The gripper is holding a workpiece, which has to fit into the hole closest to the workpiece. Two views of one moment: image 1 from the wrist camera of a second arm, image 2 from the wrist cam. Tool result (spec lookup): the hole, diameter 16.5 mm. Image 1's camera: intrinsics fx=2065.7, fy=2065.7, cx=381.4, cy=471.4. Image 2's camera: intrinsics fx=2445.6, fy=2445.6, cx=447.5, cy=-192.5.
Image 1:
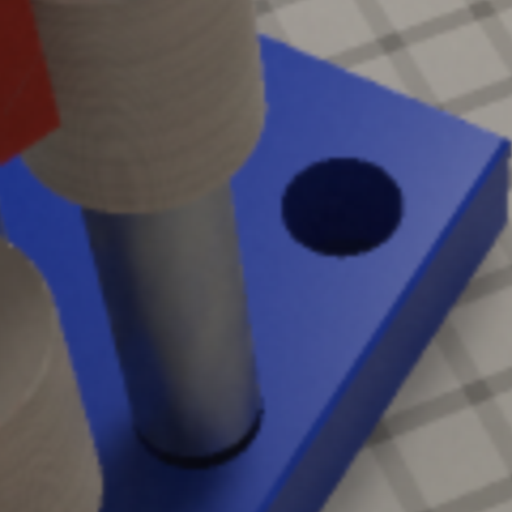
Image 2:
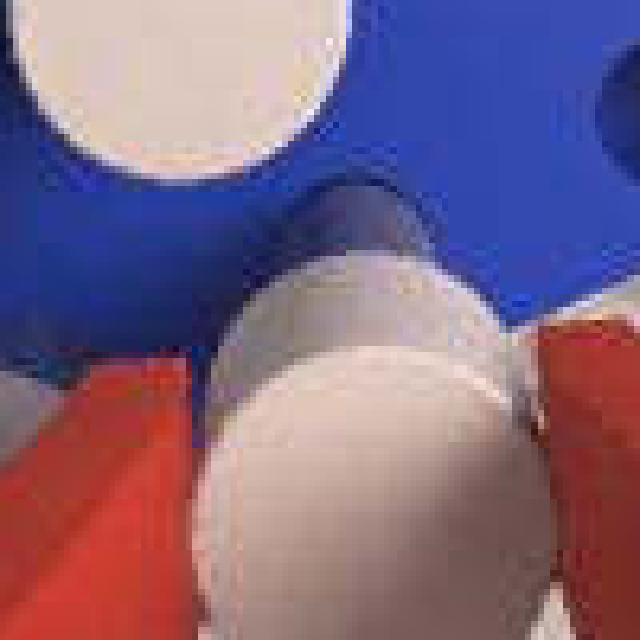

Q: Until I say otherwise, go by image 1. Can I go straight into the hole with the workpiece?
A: Yes. It's lined up and straight, so slide it straight in.
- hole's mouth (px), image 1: (198, 412)
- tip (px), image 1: (195, 400)
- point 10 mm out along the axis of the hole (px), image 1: (190, 371)
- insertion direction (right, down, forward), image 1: [0.02, 0.49, 0.87]
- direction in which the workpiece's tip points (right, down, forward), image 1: [0.02, 0.49, 0.87]
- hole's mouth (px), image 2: (353, 254)
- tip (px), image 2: (353, 260)
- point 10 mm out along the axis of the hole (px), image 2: (355, 276)
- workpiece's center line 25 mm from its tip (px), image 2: (358, 318)
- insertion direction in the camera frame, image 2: [-0.06, -0.04, 1.00]
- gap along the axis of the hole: 3 mm
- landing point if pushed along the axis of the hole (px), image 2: (353, 253)
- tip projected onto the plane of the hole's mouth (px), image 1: (197, 412)

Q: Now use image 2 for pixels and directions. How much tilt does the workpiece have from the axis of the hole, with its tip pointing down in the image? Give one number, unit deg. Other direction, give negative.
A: 0
